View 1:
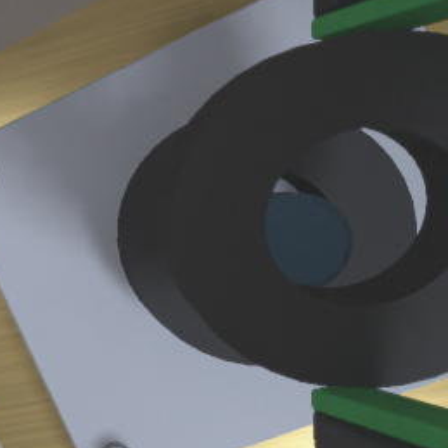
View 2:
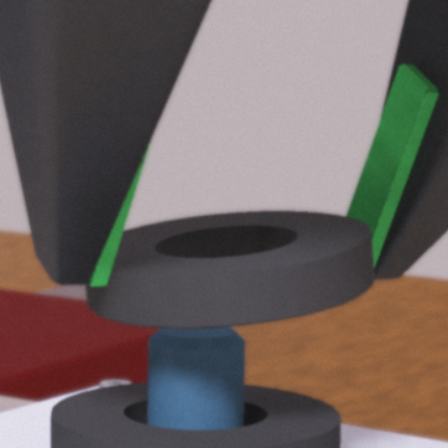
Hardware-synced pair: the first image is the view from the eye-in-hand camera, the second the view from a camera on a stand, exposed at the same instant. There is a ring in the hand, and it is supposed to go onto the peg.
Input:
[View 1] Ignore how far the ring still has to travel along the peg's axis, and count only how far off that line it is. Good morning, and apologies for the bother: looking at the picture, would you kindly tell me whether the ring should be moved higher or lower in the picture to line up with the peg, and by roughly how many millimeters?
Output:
Lower, by 4.6 mm

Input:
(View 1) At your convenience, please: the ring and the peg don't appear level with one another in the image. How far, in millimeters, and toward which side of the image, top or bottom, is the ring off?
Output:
Toward the top, 4.6 mm

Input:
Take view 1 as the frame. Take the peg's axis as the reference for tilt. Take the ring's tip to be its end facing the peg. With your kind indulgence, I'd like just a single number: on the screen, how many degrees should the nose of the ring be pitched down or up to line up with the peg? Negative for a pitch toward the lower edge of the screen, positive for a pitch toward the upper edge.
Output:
-7°

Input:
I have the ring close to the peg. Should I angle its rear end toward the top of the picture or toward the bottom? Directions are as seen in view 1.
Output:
Top
